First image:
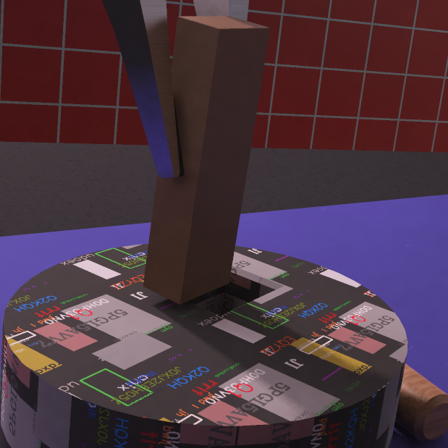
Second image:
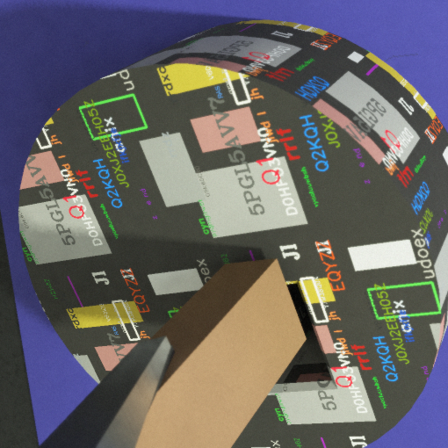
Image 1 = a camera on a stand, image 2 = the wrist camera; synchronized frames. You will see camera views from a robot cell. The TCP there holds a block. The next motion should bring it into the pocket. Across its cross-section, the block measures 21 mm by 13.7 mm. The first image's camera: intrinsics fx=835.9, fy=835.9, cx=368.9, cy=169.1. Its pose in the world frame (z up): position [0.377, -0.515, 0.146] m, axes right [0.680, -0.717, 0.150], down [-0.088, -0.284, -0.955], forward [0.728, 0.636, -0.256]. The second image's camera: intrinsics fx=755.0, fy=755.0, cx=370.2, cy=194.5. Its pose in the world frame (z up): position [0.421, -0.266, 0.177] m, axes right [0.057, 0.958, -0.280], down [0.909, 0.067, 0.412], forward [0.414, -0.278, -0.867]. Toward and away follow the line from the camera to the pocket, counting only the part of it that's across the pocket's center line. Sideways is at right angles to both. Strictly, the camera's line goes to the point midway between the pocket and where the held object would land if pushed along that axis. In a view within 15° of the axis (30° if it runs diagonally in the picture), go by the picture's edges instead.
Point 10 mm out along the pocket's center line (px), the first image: [227, 256]

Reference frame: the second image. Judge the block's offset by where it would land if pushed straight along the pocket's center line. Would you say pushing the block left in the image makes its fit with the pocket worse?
Yes

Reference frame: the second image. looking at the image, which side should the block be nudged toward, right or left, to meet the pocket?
right
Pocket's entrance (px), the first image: [223, 287]
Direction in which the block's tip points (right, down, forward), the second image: [0.33, -0.42, 0.85]
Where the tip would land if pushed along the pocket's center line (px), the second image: [271, 293]
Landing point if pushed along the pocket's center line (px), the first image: [186, 295]
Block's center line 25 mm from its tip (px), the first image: [198, 204]
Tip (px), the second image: [266, 301]

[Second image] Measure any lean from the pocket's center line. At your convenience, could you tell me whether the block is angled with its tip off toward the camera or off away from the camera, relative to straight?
Toward

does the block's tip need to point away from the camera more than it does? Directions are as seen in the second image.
yes
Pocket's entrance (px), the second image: [275, 340]

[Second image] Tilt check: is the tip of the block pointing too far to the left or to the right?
right

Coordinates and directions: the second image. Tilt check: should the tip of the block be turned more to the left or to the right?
left
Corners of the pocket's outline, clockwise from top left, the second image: [220, 295], [294, 286], [330, 384], [258, 388]
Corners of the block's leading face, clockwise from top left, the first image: [142, 286], [193, 267], [229, 283], [179, 304]
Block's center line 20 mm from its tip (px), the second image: [222, 353]
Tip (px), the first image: [187, 285]

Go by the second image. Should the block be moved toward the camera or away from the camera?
away from the camera

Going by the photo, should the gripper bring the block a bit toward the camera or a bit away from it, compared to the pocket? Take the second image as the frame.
A bit away from the camera, 10.9 mm.
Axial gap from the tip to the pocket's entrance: 3.2 mm

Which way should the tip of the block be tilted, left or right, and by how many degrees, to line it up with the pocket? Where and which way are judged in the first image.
Right, 2 degrees

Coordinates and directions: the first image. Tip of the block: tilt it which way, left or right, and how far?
2° to the right
